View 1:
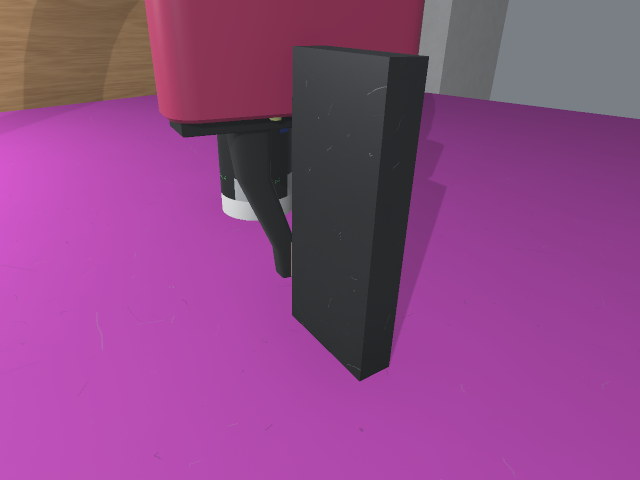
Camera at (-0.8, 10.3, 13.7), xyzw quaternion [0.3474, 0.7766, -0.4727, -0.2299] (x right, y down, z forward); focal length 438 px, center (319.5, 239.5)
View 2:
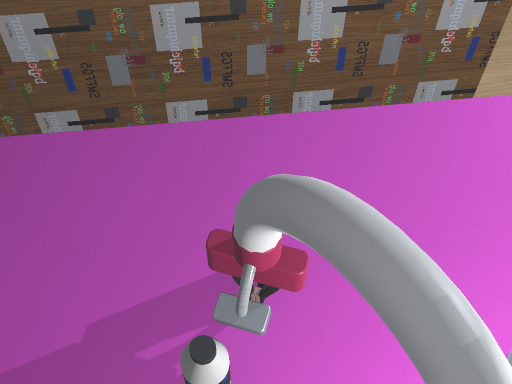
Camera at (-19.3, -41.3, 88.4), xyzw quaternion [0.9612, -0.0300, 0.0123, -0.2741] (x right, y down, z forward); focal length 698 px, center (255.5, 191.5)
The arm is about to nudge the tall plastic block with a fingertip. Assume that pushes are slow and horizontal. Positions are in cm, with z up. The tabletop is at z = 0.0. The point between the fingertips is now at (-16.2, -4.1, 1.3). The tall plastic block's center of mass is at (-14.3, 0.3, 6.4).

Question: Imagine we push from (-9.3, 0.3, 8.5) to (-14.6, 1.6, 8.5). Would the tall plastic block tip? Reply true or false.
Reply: true
